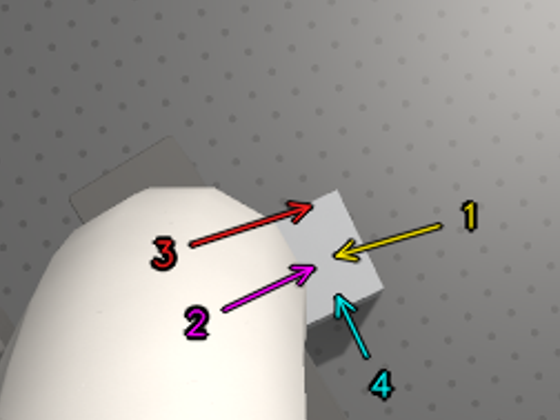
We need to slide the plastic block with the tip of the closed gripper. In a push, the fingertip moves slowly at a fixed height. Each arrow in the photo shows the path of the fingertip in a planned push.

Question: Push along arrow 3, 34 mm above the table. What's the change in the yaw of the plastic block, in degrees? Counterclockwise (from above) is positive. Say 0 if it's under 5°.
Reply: -42
